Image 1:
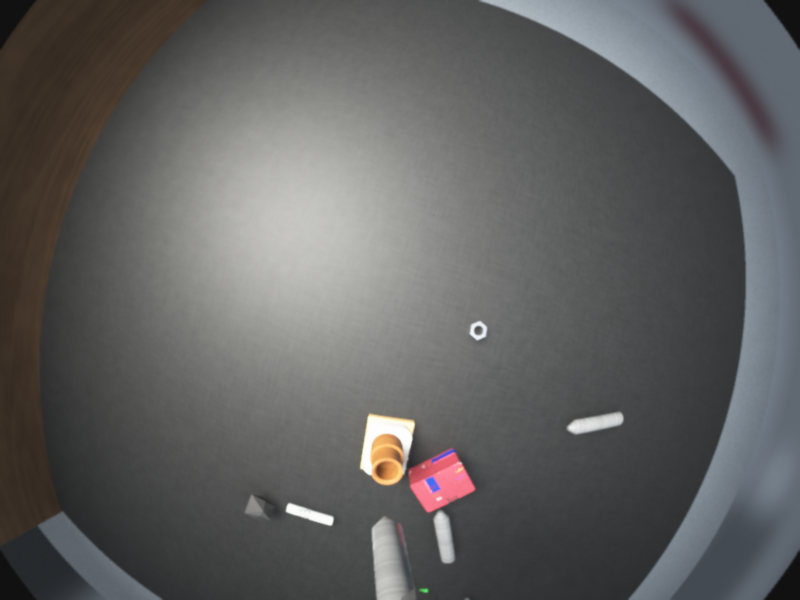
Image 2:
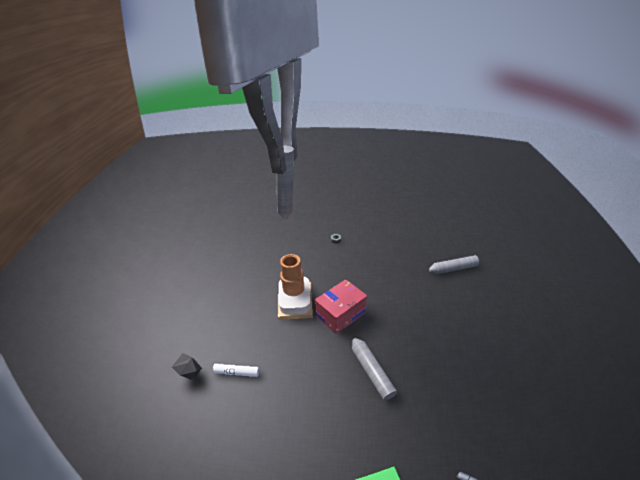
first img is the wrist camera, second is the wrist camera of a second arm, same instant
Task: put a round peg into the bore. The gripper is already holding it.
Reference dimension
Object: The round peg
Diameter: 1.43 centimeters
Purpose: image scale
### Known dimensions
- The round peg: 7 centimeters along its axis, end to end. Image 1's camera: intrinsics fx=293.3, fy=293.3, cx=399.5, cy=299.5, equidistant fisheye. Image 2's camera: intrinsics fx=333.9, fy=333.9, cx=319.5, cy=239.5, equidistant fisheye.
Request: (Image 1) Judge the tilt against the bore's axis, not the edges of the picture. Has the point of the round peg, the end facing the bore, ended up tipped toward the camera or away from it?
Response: Toward the camera

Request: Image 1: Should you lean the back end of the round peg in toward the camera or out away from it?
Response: toward

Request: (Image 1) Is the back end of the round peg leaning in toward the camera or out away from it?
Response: away

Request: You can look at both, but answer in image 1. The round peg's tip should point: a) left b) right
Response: b
